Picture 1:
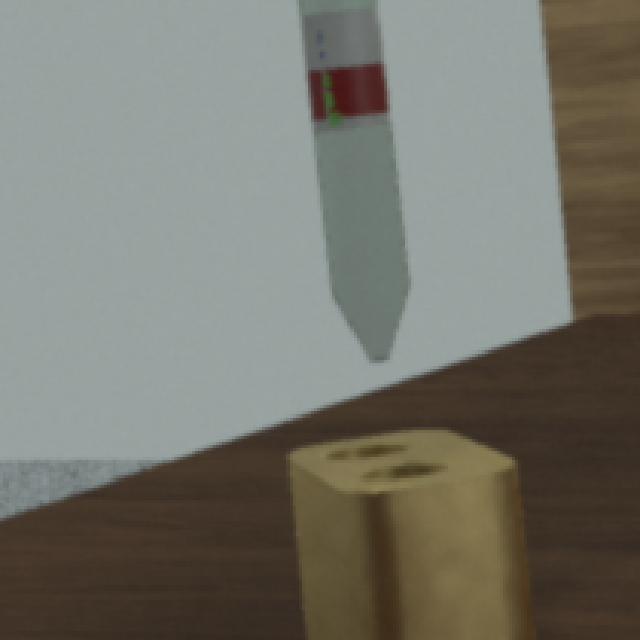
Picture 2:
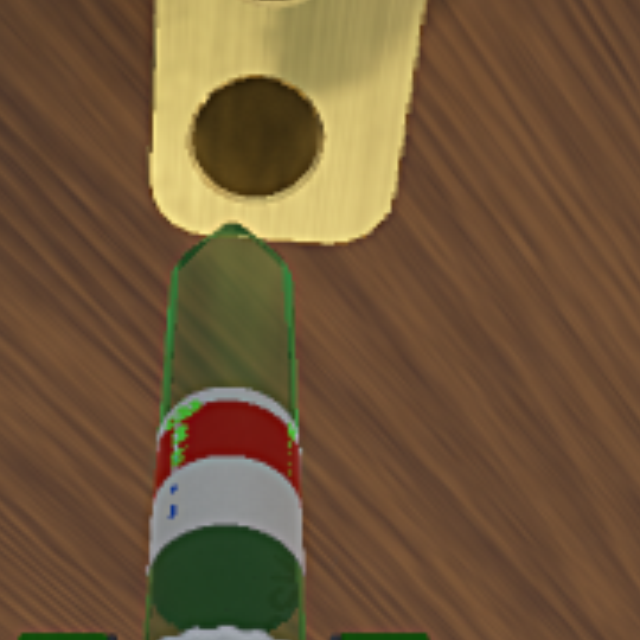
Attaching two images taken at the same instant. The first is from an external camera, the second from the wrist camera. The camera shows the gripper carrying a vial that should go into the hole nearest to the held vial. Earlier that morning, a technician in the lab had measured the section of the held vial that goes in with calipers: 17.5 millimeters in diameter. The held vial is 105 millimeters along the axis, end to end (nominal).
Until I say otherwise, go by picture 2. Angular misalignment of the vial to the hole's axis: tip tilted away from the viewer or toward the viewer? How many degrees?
0.0°
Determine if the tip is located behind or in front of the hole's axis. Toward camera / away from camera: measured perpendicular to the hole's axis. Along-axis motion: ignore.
behind
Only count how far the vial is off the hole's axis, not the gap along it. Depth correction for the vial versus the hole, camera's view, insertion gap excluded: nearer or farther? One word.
nearer
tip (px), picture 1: [379, 359]
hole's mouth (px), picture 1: [403, 469]
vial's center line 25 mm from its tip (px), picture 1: [366, 248]
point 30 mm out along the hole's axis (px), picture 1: [390, 337]
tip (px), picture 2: [232, 235]
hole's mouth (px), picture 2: [255, 141]
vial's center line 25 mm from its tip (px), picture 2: [230, 327]
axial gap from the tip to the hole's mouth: 25.7 mm
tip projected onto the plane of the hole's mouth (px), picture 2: [231, 154]
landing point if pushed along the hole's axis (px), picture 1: [391, 473]
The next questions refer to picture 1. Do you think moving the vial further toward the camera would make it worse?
Yes
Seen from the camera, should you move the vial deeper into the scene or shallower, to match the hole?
Deeper
